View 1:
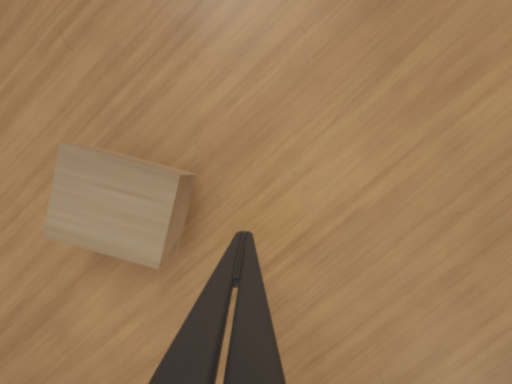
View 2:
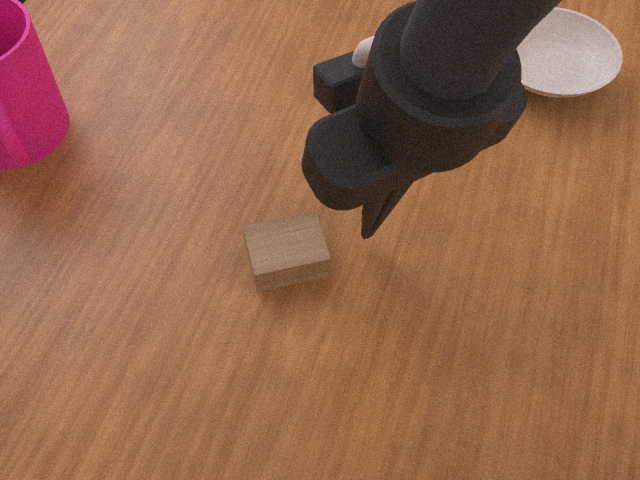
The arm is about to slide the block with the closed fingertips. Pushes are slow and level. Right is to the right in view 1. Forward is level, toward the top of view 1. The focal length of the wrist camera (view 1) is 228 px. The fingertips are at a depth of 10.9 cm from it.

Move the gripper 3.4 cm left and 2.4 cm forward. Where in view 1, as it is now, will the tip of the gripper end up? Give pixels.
[172, 185]

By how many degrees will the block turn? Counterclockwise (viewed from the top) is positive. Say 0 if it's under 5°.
13

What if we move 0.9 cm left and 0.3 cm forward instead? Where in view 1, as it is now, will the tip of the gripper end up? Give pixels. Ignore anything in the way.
[226, 229]

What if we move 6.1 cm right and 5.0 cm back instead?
[369, 335]

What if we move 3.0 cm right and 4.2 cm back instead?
[305, 318]
